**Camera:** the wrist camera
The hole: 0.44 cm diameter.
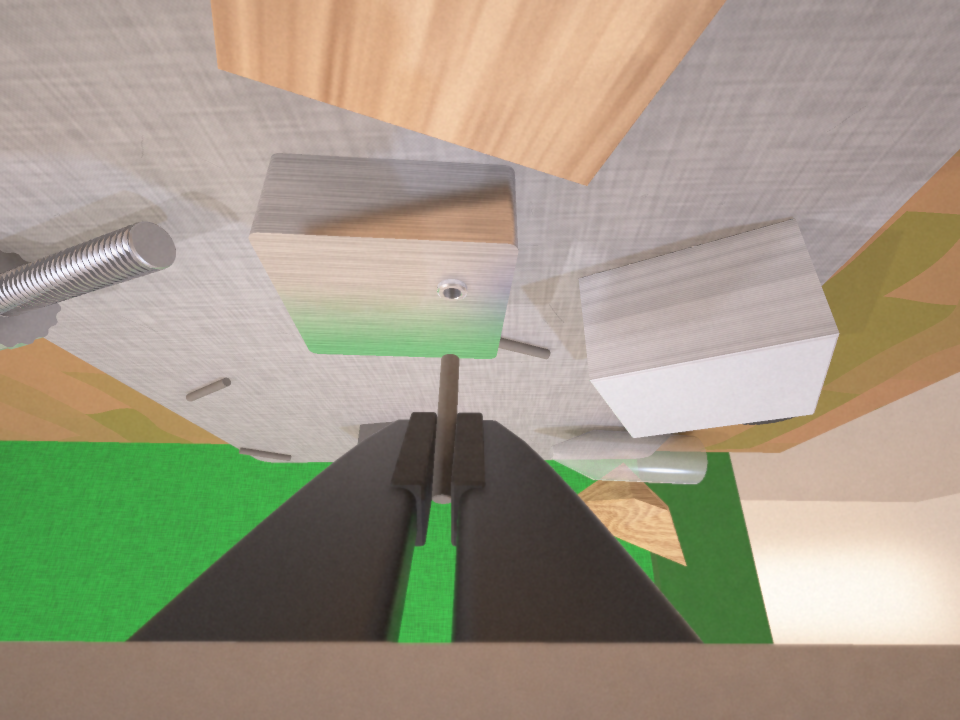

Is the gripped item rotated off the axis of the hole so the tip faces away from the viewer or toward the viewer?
Away

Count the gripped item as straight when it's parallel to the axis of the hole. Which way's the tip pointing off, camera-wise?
Away from the camera.

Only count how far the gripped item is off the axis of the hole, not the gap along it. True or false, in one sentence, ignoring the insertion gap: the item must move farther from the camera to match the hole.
False, it must not move farther from the camera.

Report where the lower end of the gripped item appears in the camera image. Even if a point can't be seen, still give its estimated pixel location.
(450, 358)

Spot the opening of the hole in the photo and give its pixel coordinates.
(452, 293)

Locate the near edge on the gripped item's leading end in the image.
(450, 353)

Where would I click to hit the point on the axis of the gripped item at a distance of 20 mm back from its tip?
(446, 437)

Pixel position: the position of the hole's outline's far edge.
(452, 298)

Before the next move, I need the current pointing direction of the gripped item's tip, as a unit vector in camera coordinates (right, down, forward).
[0.00, -0.79, 0.61]

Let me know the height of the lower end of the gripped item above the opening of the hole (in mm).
17.0

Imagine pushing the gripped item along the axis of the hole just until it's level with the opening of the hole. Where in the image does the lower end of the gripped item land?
(452, 296)

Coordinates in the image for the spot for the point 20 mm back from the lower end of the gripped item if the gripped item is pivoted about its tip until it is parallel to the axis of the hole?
(447, 444)

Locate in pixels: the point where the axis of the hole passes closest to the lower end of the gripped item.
(450, 356)
